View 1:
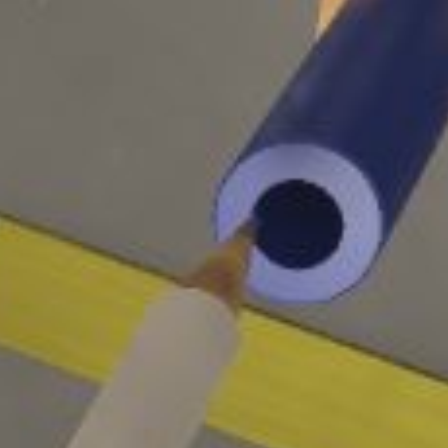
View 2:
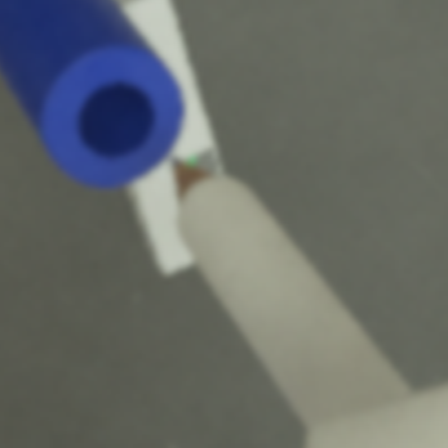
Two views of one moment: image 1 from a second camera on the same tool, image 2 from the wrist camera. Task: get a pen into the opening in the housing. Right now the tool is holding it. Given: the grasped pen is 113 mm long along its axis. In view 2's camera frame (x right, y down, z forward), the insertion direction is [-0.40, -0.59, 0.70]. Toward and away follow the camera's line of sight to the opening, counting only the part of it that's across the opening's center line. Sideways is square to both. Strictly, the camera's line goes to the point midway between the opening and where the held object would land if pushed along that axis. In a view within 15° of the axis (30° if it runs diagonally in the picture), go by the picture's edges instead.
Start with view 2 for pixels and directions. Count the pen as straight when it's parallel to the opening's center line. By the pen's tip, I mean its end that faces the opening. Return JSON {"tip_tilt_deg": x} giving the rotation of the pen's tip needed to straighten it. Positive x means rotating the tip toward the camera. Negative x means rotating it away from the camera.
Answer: {"tip_tilt_deg": 7}

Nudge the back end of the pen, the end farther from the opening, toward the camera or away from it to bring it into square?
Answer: Away from it

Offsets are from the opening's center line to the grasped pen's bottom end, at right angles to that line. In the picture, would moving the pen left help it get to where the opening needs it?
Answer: Yes

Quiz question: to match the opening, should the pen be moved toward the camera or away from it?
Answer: Toward it

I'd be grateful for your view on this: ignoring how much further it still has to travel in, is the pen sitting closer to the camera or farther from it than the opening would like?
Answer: farther
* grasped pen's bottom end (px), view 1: (254, 219)
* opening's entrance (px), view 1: (296, 225)
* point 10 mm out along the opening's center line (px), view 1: (267, 273)
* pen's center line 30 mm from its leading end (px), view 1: (146, 414)
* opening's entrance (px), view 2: (116, 120)
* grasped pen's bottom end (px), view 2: (173, 159)
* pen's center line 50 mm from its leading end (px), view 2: (315, 351)
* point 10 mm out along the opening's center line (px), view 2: (143, 158)
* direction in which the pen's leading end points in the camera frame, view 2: [-0.34, -0.52, 0.78]
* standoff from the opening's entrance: 7.8 mm
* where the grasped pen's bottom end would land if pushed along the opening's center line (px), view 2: (152, 129)
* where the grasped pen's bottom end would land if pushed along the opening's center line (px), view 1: (277, 183)

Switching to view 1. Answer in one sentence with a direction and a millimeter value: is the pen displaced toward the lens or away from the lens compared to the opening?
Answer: It is displaced 2.7 mm toward the lens.

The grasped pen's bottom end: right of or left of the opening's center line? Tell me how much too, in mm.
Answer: left, 3.8 mm
